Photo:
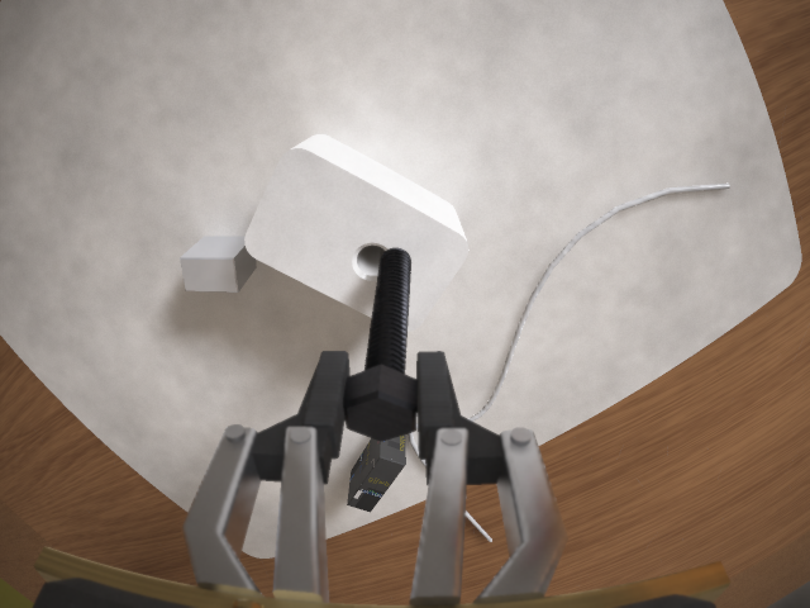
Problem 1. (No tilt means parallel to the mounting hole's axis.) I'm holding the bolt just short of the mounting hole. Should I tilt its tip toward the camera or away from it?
Away from the camera.

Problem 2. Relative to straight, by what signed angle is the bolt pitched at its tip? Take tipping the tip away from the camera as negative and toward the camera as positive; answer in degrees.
+11°

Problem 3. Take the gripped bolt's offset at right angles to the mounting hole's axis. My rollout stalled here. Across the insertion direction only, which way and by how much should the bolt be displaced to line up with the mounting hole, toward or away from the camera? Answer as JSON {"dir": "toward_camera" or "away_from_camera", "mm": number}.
{"dir": "away_from_camera", "mm": 4.0}

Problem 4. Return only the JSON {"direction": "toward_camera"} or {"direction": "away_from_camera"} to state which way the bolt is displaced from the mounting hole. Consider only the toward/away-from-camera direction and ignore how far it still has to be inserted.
{"direction": "toward_camera"}

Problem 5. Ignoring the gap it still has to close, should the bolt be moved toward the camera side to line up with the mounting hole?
No

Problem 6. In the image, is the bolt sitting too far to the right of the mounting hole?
Yes

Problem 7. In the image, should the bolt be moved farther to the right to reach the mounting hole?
No

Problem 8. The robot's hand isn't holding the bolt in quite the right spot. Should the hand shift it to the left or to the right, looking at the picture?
It should shift it to the left.
